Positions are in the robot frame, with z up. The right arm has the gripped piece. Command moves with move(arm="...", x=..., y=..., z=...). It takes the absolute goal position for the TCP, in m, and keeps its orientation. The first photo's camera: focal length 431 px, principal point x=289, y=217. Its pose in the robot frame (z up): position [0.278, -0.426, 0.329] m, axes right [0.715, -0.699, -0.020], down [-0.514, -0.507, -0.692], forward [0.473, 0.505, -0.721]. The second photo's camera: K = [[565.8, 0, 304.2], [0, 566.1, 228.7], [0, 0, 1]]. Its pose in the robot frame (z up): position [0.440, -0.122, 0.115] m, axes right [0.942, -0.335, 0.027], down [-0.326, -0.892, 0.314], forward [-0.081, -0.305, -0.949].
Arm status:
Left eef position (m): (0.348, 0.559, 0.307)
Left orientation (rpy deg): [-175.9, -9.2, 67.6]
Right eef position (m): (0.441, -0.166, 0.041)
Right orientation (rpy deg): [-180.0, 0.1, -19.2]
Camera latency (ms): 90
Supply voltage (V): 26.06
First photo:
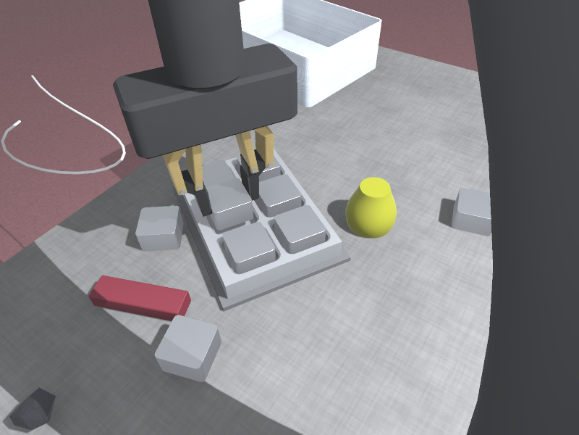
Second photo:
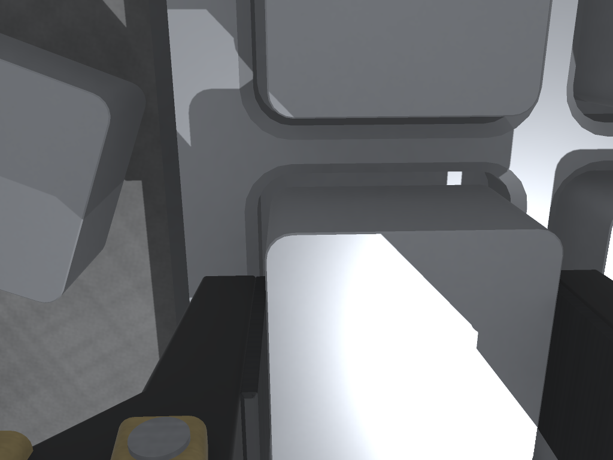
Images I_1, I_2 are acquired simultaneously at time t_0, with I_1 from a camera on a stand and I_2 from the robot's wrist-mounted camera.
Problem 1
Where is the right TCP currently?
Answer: (0.441, -0.166, 0.041)
